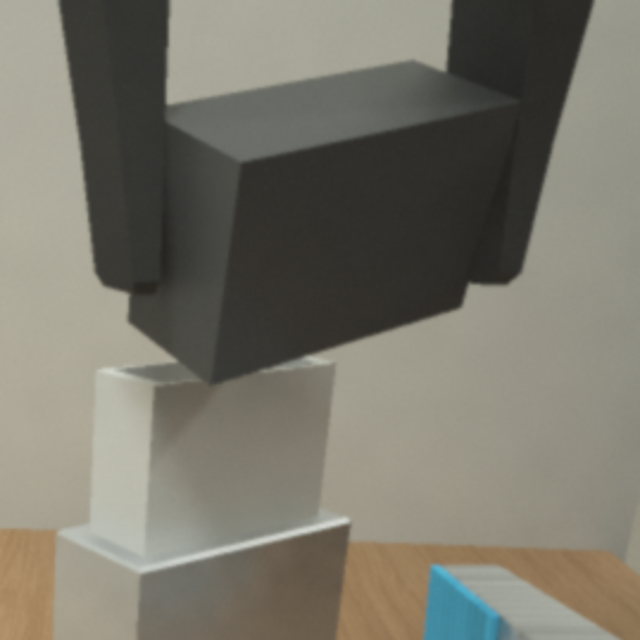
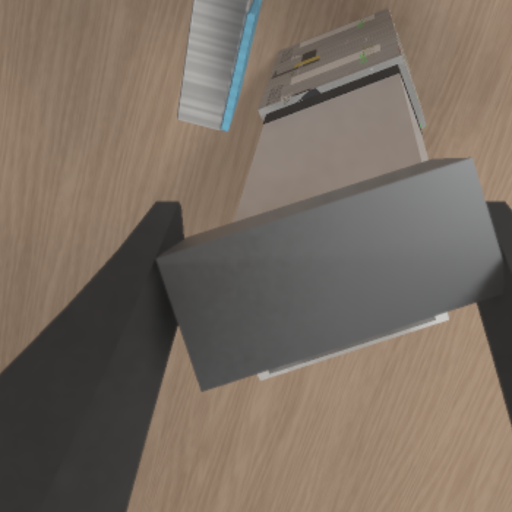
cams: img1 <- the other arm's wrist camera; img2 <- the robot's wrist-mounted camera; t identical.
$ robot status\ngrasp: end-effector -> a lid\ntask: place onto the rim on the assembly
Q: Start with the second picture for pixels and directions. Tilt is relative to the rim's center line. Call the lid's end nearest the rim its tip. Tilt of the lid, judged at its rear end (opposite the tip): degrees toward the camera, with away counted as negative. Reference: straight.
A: 19°
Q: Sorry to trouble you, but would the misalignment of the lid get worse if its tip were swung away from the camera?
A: Yes
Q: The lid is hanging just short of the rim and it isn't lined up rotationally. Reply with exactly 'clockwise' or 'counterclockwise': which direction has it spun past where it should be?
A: clockwise
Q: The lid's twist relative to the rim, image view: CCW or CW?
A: CW
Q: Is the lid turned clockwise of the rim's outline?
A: Yes.
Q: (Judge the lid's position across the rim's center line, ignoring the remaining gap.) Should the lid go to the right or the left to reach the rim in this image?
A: The right
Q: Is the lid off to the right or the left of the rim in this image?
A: The left
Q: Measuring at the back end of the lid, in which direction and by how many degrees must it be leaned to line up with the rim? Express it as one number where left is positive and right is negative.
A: +4°
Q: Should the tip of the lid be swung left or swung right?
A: It should be swung right.
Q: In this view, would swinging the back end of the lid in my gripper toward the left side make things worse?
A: No
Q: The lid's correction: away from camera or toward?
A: Away from the camera.
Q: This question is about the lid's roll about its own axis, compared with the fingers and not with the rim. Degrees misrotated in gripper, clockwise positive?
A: -18°
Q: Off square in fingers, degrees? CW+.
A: -18°
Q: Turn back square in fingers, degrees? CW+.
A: +18°
